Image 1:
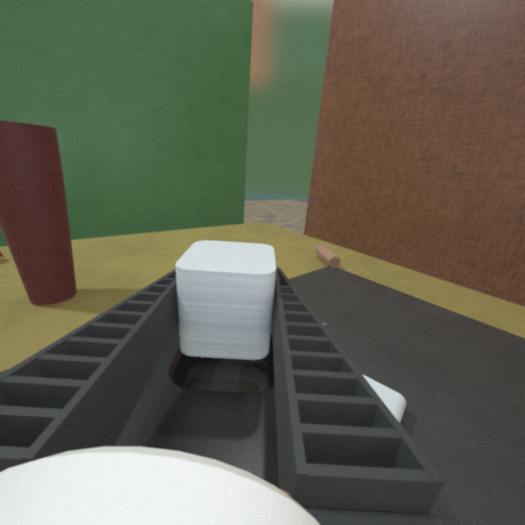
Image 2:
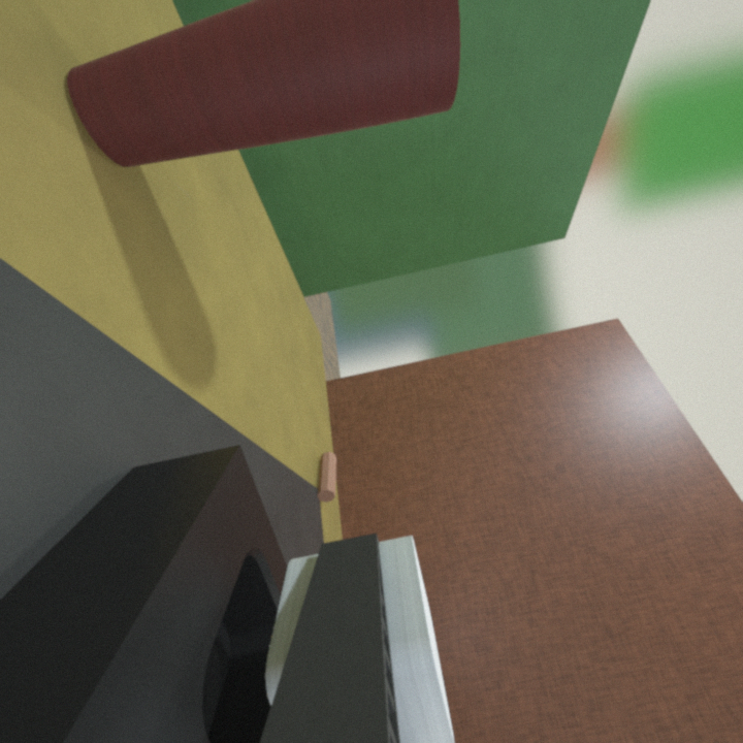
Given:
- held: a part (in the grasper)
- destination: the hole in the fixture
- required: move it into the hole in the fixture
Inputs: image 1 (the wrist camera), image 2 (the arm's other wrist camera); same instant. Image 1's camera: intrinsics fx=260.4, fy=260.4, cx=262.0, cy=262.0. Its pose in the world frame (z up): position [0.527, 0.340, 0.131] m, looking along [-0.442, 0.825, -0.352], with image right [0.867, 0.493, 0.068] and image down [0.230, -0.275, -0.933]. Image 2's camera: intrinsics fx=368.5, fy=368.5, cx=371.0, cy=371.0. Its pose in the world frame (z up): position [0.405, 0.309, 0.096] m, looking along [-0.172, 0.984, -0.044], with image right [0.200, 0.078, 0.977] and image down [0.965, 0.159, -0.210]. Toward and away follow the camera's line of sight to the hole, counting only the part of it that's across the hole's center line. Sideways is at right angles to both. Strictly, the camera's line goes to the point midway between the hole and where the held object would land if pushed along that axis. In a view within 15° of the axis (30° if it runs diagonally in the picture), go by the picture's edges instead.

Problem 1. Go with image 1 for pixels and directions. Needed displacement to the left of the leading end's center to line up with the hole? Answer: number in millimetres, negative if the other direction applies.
0
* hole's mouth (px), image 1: (228, 351)
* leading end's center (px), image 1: (228, 330)
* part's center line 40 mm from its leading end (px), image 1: (230, 254)
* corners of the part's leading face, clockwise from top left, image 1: (198, 307), (268, 311), (269, 360), (176, 355)
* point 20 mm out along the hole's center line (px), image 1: (229, 317)
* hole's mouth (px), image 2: (258, 660)
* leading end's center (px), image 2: (298, 652)
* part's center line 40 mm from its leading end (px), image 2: (430, 628)
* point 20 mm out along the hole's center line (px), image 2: (322, 648)
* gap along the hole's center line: 13 mm
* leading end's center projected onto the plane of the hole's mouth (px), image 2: (258, 659)
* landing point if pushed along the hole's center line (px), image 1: (228, 350)
